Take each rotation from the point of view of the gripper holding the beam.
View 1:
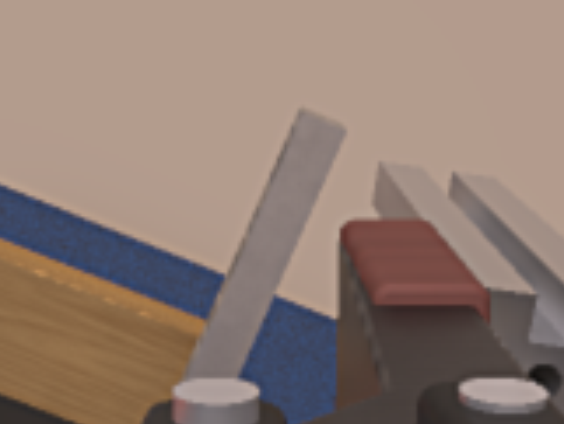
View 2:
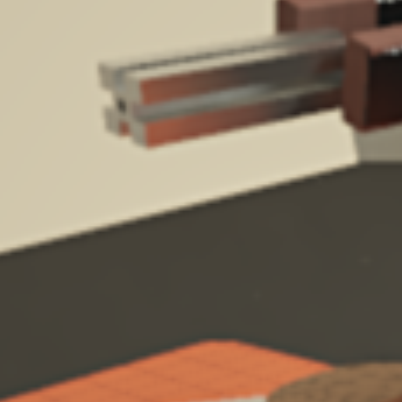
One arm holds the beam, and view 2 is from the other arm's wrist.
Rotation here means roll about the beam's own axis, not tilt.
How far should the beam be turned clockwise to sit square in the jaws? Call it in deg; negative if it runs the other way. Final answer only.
-8.2

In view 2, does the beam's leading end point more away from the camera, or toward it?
toward

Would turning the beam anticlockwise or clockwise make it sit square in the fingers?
anticlockwise
